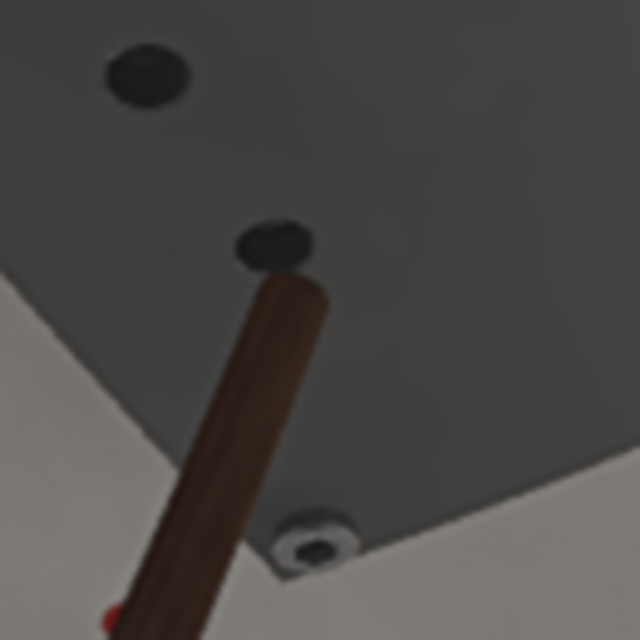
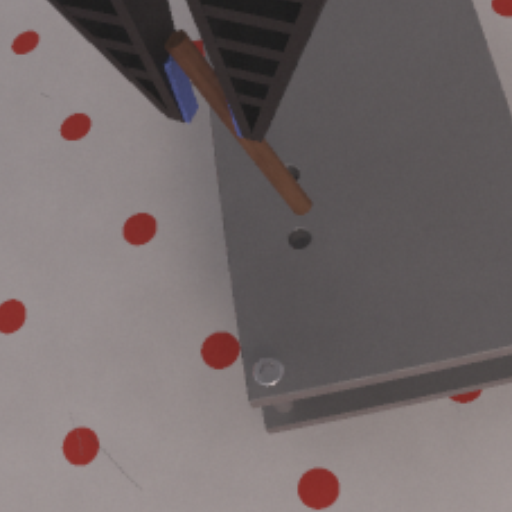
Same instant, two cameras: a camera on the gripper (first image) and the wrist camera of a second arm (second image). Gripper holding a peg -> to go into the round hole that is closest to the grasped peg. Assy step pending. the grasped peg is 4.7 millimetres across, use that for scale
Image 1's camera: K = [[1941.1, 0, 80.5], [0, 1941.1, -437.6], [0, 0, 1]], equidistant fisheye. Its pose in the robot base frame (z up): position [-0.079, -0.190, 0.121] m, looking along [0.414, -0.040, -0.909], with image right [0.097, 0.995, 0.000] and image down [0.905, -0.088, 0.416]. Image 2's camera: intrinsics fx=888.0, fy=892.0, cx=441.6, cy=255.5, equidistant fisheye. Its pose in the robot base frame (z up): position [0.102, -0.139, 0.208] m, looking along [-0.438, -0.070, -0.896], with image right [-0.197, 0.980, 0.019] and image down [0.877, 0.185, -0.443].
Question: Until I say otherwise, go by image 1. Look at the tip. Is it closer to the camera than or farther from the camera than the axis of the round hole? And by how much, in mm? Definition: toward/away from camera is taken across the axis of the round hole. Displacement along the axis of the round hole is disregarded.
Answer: closer, 4 mm

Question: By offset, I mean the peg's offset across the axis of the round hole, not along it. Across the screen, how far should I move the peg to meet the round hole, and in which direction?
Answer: 1 mm to the left

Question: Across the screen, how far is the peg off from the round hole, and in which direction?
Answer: 1 mm to the right

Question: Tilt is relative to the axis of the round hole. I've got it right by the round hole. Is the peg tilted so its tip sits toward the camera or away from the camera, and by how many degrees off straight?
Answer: Tip away from the camera, 3°

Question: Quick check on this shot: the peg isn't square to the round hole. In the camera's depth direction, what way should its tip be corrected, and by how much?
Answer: Toward the camera, 3°

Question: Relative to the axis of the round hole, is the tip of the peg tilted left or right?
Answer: right

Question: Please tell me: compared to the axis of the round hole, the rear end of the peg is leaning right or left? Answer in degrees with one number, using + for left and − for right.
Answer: 20
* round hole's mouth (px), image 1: [274, 249]
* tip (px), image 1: [293, 298]
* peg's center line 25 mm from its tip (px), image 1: [169, 602]
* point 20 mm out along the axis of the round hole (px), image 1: [299, 477]
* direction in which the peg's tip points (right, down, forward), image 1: [0.34, -0.39, 0.85]
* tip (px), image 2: [302, 206]
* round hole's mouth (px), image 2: [299, 238]
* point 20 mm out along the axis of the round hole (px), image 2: [288, 194]
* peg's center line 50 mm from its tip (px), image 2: [189, 58]
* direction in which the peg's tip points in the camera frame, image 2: [0.31, 0.51, 0.80]
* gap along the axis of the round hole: 8 mm
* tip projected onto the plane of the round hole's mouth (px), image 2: [306, 224]
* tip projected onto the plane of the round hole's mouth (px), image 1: [283, 208]
